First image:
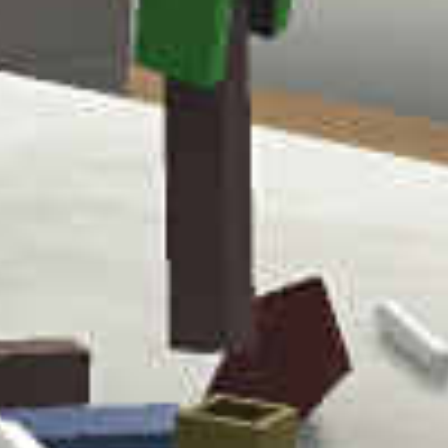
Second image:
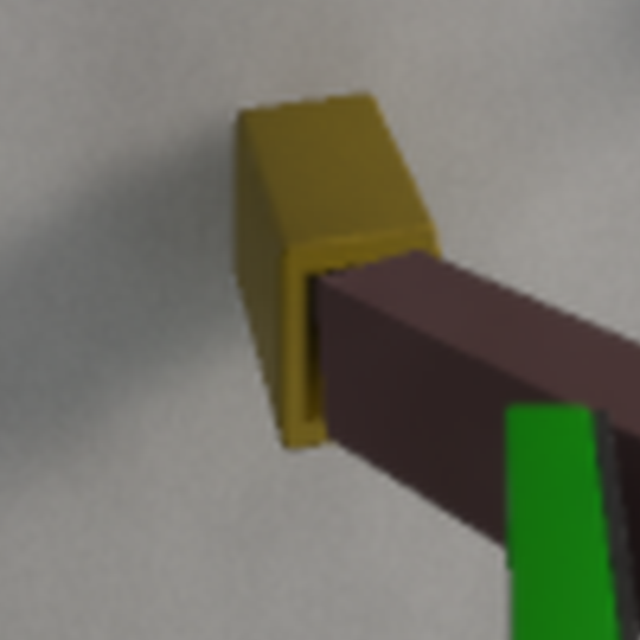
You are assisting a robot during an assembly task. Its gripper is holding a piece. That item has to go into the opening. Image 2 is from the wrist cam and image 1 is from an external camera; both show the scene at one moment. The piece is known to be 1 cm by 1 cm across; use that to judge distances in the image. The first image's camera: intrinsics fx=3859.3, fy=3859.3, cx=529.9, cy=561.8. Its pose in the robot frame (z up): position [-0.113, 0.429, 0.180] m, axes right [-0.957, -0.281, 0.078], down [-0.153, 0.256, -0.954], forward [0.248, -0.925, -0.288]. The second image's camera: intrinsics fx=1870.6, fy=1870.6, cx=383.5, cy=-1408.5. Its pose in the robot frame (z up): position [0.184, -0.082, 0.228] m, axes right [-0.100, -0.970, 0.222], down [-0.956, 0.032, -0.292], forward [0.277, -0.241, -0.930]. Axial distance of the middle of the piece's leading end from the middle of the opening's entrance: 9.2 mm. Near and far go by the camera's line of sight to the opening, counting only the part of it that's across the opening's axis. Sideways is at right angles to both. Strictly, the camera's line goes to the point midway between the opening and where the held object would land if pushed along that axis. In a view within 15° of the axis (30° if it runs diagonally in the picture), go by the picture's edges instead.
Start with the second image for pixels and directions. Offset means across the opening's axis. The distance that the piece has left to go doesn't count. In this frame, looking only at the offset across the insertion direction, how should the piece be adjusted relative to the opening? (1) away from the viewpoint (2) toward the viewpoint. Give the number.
1
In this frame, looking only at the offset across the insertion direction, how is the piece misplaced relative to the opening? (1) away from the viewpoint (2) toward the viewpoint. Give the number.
2
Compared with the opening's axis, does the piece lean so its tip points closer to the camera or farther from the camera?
Farther
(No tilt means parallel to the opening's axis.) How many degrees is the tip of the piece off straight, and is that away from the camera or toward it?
5°, away from the camera
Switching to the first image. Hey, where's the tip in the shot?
(212, 349)
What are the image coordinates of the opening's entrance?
(237, 410)
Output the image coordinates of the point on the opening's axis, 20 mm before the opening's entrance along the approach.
(244, 284)
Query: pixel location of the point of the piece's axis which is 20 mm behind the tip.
(209, 220)
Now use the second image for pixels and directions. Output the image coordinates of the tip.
(372, 339)
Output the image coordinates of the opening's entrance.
(362, 337)
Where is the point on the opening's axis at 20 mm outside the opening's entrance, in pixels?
(415, 483)
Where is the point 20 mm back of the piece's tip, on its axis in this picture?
(492, 401)
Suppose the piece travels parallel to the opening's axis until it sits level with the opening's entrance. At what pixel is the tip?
(349, 280)
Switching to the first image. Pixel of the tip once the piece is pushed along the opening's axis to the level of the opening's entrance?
(209, 407)
